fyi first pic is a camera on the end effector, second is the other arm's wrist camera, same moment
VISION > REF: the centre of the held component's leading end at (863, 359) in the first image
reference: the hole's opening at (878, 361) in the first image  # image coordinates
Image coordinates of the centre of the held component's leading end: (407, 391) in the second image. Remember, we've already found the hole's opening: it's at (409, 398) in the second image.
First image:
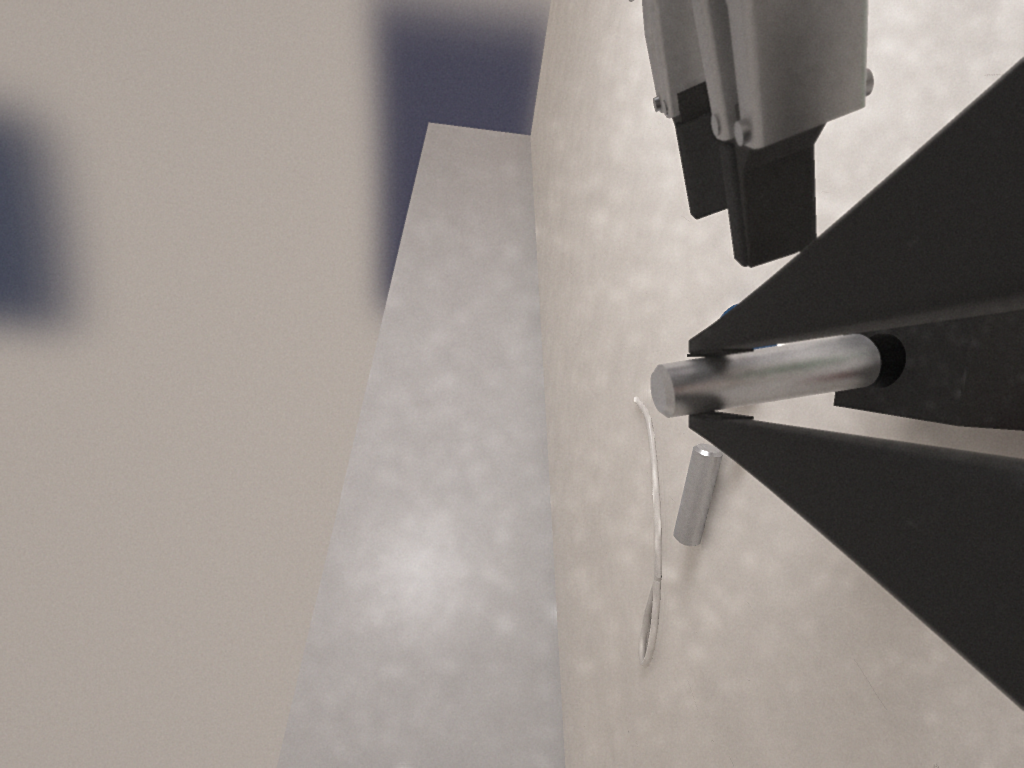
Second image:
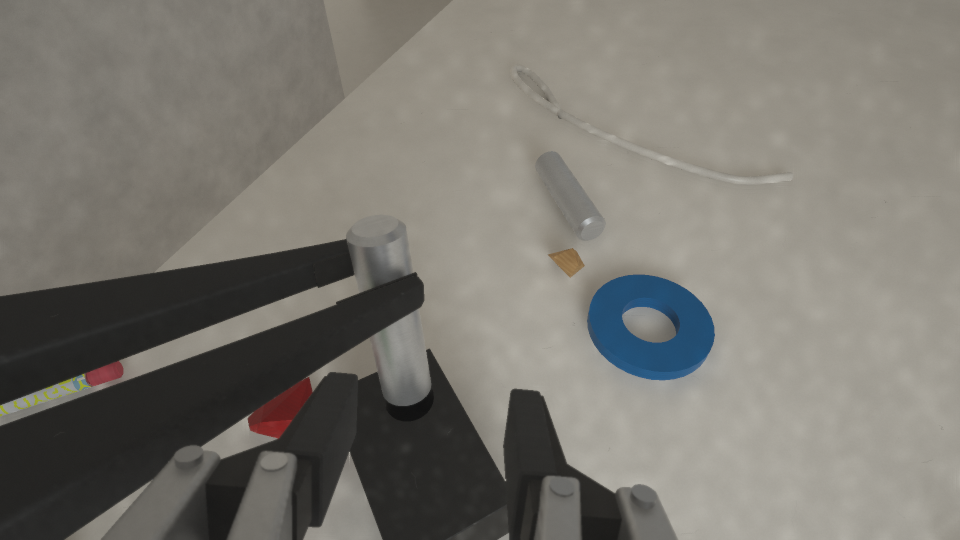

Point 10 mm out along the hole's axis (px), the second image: (406, 384)
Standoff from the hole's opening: 6 mm
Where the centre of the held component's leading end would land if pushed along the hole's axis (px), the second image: (409, 398)
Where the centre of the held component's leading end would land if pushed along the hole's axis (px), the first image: (878, 360)
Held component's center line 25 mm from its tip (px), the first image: (788, 371)
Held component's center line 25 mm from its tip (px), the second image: (397, 338)
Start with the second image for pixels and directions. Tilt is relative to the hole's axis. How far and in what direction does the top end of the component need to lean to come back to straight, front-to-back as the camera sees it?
14° toward the camera
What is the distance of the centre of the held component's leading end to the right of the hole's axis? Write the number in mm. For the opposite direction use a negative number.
0
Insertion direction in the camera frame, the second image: [0.01, 0.69, 0.72]
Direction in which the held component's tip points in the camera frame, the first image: [0.99, -0.15, 0.01]
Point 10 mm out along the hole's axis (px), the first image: (851, 358)
